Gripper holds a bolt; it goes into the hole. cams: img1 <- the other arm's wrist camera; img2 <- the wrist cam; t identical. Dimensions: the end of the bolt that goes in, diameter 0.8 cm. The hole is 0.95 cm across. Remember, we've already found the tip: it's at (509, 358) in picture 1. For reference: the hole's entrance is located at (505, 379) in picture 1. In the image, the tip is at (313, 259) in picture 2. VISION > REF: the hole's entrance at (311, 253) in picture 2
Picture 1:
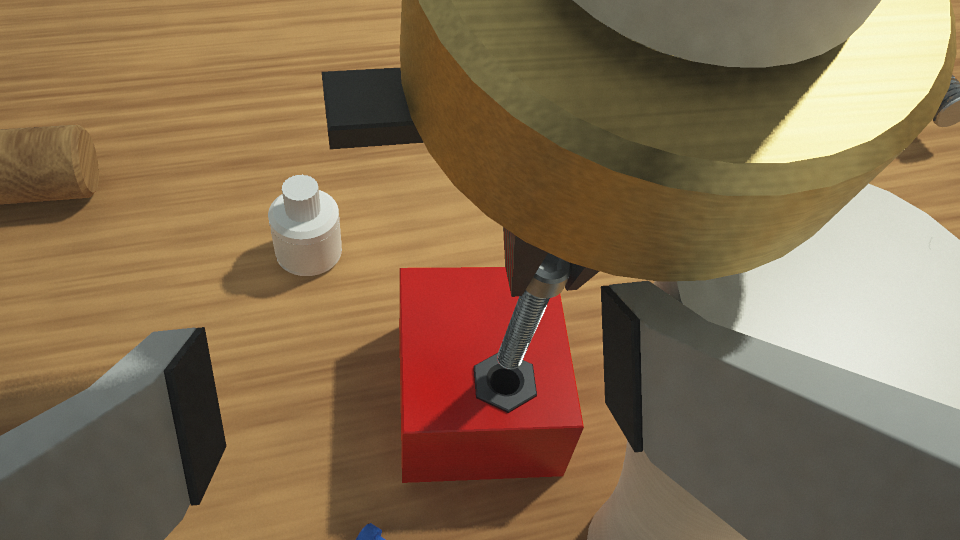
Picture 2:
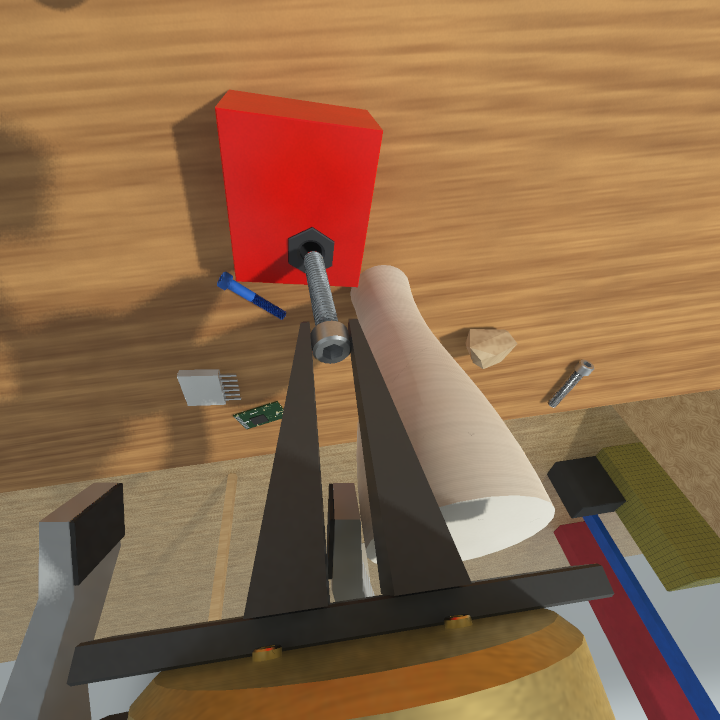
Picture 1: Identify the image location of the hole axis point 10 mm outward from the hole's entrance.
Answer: (509, 362)
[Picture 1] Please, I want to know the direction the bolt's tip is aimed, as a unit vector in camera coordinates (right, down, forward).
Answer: [-0.16, 0.57, 0.81]
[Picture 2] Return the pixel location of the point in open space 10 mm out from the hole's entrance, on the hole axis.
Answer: (312, 265)
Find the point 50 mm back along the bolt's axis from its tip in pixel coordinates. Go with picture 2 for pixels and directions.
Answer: (332, 348)
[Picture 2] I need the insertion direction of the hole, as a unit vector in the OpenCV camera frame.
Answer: [-0.13, -0.71, 0.69]
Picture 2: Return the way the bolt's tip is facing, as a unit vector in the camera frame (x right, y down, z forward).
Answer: [-0.20, -0.75, 0.63]
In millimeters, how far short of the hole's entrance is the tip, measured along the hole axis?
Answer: 9.0 mm
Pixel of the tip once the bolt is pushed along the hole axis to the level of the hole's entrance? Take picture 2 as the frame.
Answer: (312, 249)
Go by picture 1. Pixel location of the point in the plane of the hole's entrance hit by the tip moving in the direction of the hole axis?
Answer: (505, 373)
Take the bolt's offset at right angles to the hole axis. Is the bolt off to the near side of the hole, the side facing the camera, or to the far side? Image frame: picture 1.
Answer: far
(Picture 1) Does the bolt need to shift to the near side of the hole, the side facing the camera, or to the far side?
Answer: near
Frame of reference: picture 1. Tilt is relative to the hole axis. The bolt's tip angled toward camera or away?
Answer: away
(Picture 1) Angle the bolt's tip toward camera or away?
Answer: toward
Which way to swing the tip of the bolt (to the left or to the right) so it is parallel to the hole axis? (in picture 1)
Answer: right
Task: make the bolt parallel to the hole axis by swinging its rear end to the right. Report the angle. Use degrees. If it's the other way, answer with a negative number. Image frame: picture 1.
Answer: -5
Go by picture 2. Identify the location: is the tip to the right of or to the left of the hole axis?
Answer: right
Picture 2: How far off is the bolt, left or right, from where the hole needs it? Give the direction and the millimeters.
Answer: 0.7 mm right
